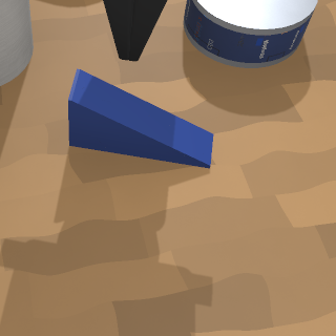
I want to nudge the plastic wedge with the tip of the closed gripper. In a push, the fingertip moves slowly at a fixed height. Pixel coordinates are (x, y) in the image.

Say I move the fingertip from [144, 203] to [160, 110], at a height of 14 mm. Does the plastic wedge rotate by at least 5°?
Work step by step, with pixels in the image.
In the image, it goes mostly up.
The center of mass is at [122, 123].
The push's line passes right of the center of mass.
Pushing up, right of the center of mass, turns it counterclockwise.
Answer: Yes.
